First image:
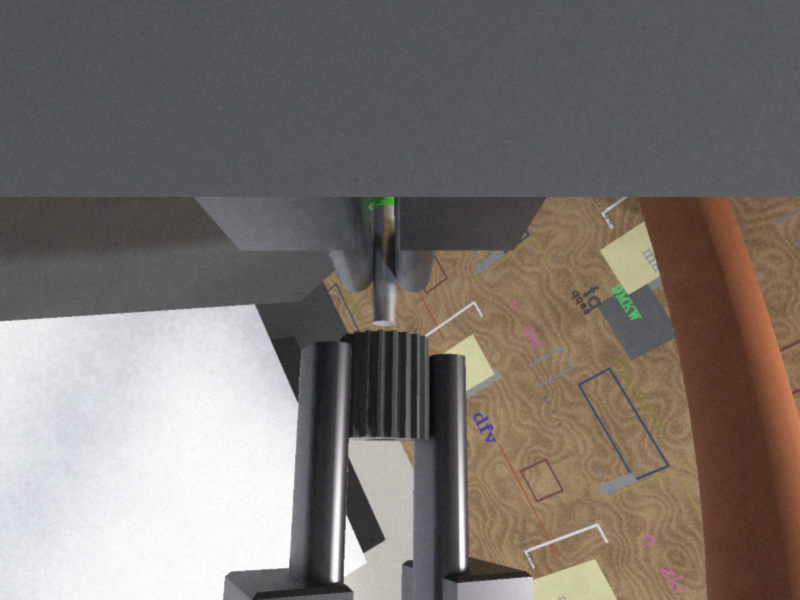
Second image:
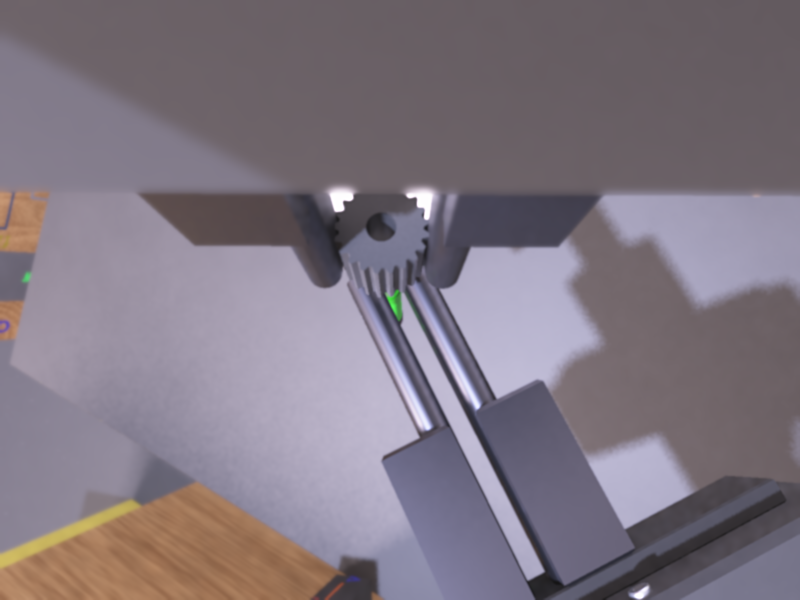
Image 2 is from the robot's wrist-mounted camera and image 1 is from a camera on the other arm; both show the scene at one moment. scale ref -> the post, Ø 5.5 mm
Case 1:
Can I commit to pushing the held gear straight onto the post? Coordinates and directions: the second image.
Yes. It's lined up and straight, so slide it straight on.
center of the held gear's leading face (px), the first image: (384, 339)
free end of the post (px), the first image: (384, 323)
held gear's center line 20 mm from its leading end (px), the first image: (382, 428)
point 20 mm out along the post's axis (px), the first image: (383, 410)
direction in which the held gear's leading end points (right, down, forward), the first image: [0.01, -0.96, 0.27]
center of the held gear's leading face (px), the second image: (383, 257)
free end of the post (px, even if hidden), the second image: (384, 260)
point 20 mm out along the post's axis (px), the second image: (380, 235)
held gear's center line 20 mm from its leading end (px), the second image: (381, 230)
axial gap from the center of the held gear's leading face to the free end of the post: 3.9 mm
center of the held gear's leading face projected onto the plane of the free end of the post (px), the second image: (384, 261)
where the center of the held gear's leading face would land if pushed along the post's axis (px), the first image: (384, 323)
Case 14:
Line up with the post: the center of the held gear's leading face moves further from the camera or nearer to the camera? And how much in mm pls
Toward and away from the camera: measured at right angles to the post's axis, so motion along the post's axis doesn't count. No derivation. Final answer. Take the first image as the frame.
further, 0.3 mm
